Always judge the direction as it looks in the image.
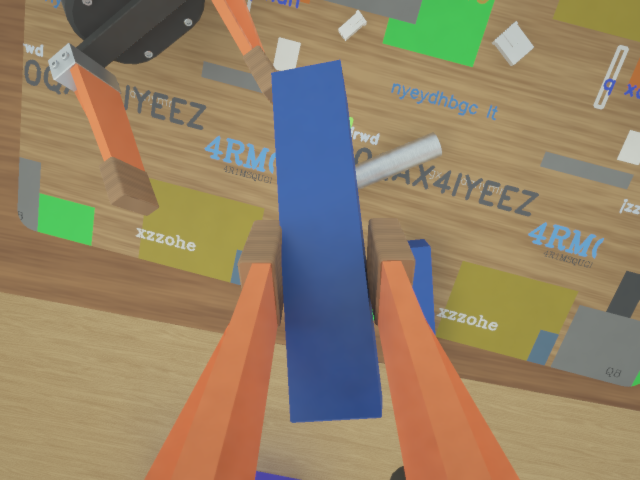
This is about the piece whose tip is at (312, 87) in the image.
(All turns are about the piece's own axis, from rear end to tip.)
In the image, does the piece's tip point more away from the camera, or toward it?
Away
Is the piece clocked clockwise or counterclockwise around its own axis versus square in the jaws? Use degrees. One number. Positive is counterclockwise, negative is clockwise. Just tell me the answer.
+9
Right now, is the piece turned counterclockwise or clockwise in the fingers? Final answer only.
Counterclockwise
